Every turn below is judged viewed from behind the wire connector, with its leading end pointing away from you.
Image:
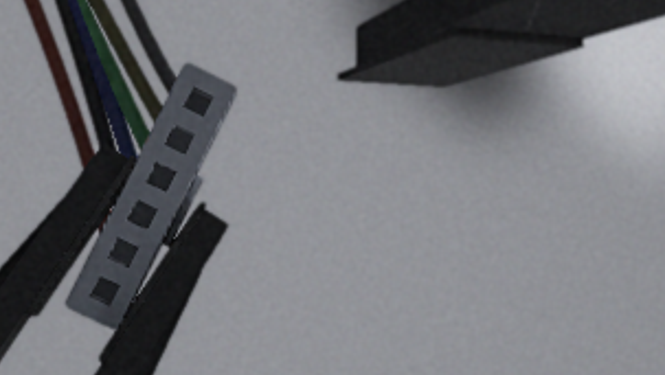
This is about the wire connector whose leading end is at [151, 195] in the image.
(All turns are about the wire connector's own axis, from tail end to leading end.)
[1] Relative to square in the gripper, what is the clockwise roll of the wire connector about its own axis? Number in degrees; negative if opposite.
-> 7
